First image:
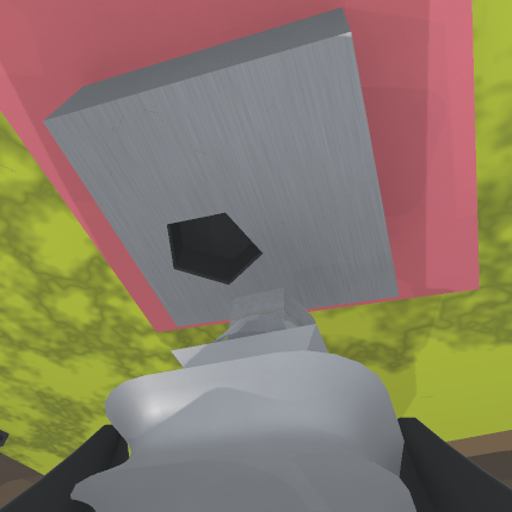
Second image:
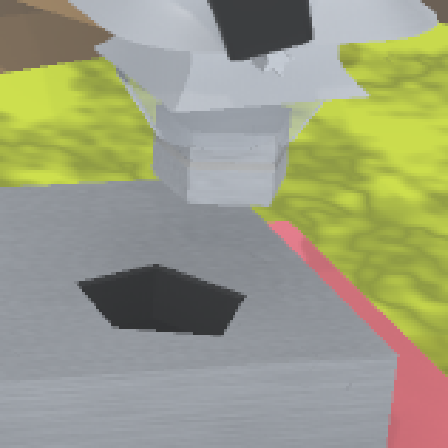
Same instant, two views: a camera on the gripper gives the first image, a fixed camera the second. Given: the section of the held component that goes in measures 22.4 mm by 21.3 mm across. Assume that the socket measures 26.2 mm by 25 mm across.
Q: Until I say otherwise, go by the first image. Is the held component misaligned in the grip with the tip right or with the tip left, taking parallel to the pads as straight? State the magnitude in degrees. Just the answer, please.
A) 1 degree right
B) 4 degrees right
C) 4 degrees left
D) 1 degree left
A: B
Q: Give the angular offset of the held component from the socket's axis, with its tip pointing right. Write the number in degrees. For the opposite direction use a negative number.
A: -1
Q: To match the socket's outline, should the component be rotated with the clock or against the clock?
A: with
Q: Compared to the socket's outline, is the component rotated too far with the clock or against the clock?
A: against
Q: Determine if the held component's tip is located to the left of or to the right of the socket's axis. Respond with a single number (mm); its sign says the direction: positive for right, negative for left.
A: 18.8
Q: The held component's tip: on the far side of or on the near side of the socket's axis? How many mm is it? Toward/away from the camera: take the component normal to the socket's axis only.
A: 7.4 mm to the far side
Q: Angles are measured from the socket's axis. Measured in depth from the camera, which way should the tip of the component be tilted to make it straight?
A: Toward the camera
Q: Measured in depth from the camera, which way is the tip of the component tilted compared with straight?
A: Away from the camera
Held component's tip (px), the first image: [270, 315]
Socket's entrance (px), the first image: [211, 250]
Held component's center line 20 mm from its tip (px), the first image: [267, 386]
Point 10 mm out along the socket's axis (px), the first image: [204, 276]
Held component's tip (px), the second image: [221, 185]
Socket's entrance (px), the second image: [162, 300]
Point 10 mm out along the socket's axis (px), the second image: [168, 242]
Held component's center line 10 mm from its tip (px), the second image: [225, 127]
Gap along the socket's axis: 13.4 mm
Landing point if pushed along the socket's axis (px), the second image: [213, 260]
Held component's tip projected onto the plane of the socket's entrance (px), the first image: [273, 278]
